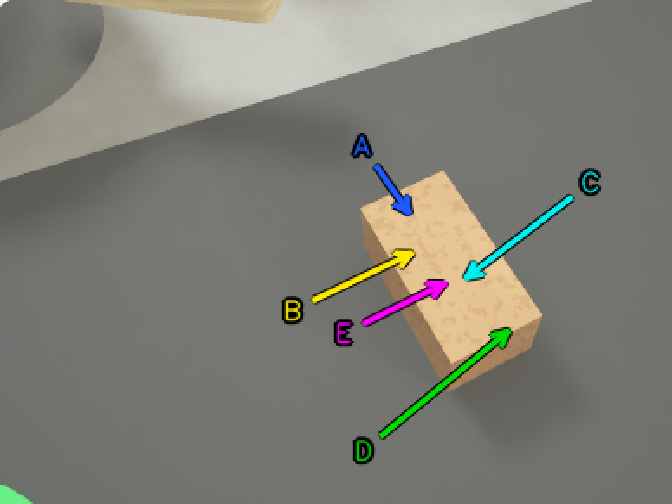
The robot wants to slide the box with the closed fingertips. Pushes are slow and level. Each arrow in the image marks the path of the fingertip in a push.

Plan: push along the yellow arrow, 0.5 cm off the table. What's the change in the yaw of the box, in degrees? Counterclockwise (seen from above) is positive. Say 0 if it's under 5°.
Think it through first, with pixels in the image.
The push goes from (314, 299) to (411, 253).
In the image, it goes mostly right.
The center of mass is at (445, 278). Projected to the push's height, it's at (444, 290).
The push's line passes above the center of mass.
Pushing right, above the center of mass, turns it clockwise.
Answer: -30
